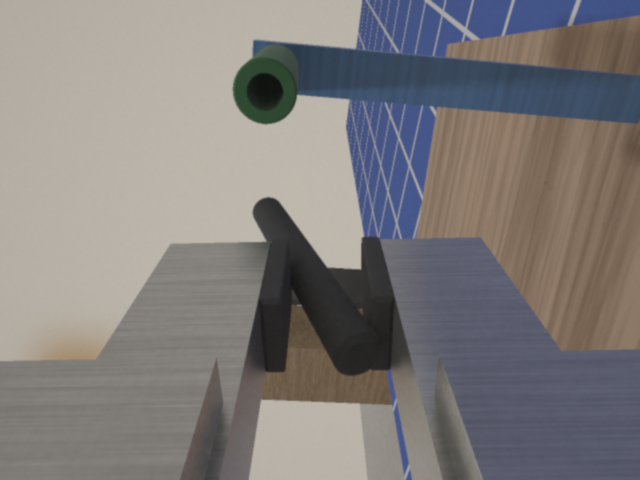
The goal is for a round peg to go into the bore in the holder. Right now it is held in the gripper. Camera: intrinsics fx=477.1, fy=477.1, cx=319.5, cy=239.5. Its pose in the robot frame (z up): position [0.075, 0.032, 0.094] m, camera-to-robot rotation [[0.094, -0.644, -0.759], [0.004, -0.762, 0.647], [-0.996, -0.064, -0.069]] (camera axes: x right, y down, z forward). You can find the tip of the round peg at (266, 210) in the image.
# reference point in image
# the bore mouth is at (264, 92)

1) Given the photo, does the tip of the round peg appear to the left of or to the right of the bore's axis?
right
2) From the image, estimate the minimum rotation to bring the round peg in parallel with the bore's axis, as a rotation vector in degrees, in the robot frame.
[-15, -7, -2]
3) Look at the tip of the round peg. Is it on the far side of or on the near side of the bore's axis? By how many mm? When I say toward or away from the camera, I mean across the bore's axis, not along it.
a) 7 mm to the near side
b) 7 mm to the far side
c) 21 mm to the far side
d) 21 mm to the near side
c
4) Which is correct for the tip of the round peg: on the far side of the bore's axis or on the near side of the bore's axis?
far side
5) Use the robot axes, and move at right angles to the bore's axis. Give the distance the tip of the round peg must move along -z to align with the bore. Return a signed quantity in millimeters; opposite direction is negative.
-1
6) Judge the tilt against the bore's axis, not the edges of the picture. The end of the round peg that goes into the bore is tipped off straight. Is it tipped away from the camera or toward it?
away
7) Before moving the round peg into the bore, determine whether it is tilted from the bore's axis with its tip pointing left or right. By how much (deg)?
left, 16°
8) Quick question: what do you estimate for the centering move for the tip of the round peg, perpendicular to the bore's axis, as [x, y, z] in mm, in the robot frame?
[19.7, 9.0, 1.3]
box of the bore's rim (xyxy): [246, 72, 283, 110]
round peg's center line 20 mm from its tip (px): (295, 254)
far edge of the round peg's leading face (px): (264, 220)
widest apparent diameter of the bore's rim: 38 px
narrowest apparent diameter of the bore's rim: 36 px
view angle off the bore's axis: 9°
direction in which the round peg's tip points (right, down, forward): [-0.32, -0.40, 0.86]
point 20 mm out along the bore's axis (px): (254, 113)
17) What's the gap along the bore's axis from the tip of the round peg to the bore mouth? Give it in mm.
Hard to tell from nearly end-on: probably 0 to 6 mm. A look from the side would help.
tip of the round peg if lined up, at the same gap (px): (264, 93)
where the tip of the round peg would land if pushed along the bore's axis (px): (267, 207)
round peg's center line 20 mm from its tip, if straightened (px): (258, 258)
